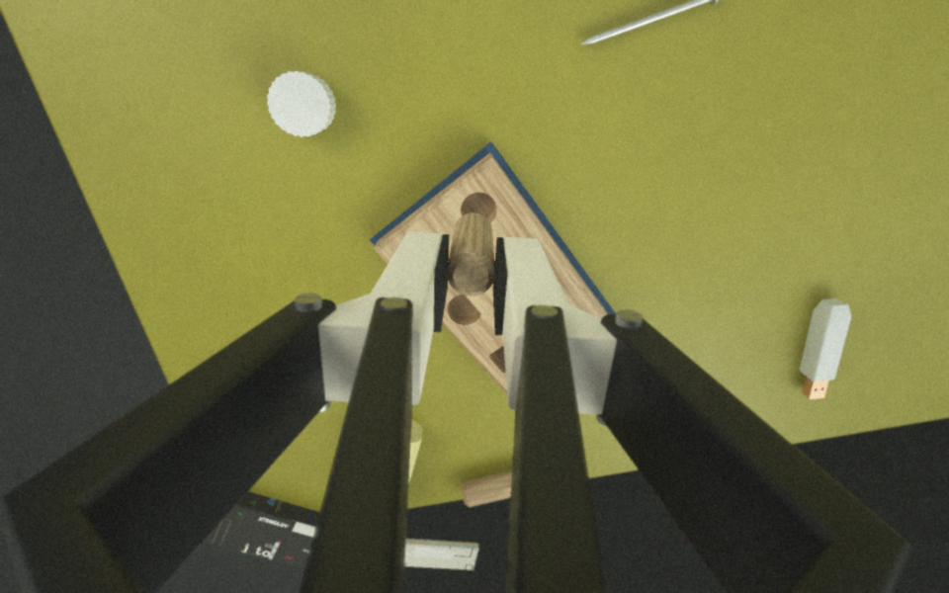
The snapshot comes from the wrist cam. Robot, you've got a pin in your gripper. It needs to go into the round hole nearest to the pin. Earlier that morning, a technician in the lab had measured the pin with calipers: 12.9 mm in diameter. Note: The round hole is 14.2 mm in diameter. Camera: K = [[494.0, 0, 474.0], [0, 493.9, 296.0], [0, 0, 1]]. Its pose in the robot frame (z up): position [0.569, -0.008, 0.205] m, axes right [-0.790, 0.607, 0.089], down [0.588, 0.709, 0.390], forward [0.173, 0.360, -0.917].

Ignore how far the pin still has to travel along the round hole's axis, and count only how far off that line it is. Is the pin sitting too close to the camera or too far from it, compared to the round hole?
Too close
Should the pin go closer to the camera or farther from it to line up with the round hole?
Farther
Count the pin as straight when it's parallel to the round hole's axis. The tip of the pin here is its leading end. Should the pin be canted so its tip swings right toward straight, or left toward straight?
Left
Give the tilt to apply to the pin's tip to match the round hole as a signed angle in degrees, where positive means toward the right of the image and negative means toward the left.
-3°
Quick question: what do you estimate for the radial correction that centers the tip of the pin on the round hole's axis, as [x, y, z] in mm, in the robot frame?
[-1.6, 3.0, 0.1]
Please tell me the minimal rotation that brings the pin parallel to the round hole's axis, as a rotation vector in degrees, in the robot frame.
[-2, -2, 0]
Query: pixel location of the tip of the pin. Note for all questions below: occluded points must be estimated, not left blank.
(473, 230)
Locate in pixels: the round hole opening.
(478, 210)
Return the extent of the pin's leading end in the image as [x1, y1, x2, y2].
[459, 216, 487, 243]
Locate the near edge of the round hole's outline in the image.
(476, 192)
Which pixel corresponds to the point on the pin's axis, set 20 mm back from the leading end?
(472, 250)
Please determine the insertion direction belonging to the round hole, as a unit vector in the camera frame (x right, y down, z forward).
[-0.03, -0.43, 0.90]
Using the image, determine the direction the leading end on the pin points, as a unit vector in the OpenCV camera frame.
[0.01, -0.43, 0.90]
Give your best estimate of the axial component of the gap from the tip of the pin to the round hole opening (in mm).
29.6
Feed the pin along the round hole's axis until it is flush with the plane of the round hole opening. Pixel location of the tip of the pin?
(471, 206)
